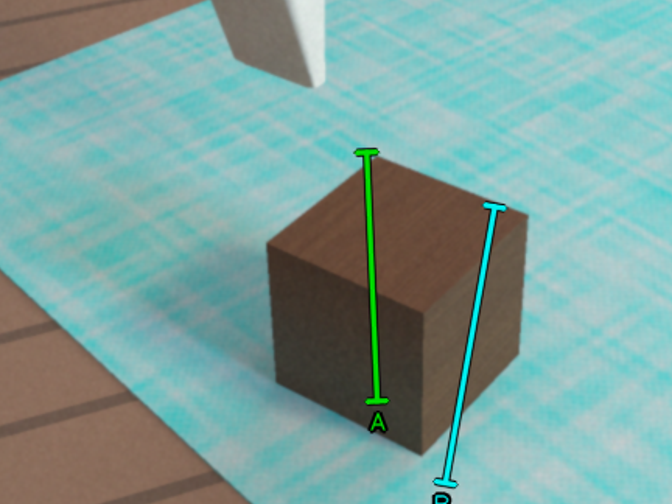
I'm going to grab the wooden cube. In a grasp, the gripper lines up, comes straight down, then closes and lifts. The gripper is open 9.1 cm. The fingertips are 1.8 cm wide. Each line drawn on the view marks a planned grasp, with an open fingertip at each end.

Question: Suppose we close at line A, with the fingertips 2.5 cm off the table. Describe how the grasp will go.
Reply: It's held firmly, and lifts cleanly.
